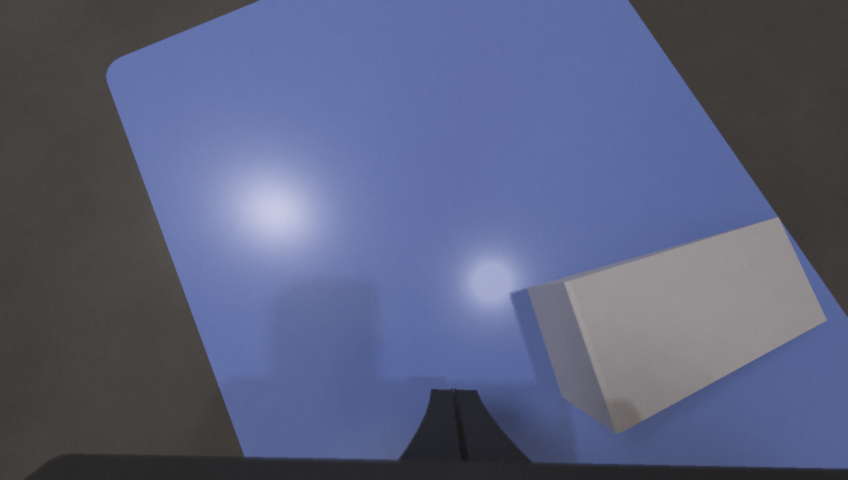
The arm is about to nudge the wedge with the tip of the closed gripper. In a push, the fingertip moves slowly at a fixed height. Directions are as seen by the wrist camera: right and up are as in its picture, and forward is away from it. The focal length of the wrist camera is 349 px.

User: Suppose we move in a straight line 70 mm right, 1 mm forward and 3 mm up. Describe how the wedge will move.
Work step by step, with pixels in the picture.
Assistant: The push goes from (453, 395) to (672, 385).
In the picture, it goes mostly right.
The center of mass is at (656, 315). Projected to the push's height, it's at (697, 317).
The push's line passes below the center of mass.
Pushing right, below the center of mass, turns it counterclockwise.
Answer: It slides, and turns counterclockwise by about 20° (seen from above).
